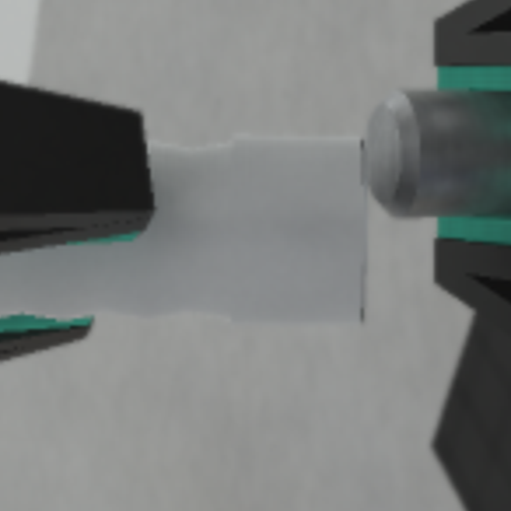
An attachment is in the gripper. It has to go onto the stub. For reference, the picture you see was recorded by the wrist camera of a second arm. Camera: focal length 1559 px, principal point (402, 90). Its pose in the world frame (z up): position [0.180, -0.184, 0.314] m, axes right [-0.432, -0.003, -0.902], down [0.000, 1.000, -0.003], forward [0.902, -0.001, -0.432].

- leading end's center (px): (362, 230)
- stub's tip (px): (382, 154)
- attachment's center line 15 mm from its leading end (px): (172, 230)
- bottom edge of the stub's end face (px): (383, 204)
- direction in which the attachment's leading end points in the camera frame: [1.00, 0.01, 0.08]
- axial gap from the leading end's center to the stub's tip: 2.9 mm
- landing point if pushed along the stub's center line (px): (396, 229)
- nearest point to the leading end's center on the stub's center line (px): (348, 155)
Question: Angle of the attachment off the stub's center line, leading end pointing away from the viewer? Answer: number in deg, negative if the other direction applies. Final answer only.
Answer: -17.8
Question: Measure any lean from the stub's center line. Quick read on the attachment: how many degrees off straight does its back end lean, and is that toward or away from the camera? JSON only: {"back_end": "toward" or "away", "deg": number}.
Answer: {"back_end": "away", "deg": 17.8}
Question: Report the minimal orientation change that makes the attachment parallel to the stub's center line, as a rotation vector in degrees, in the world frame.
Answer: [0, -18, 0]
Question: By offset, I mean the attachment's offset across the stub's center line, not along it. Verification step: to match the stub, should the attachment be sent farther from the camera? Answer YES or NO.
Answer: YES
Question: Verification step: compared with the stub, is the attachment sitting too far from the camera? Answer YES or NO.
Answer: NO
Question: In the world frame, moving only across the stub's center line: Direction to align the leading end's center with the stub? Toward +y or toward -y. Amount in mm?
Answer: -y, 5.9 mm
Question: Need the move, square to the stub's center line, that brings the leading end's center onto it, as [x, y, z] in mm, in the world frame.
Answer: [3.2, -5.9, -0.2]
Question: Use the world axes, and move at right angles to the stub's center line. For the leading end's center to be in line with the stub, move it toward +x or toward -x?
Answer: +x
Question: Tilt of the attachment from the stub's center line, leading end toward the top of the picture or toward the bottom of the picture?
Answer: down
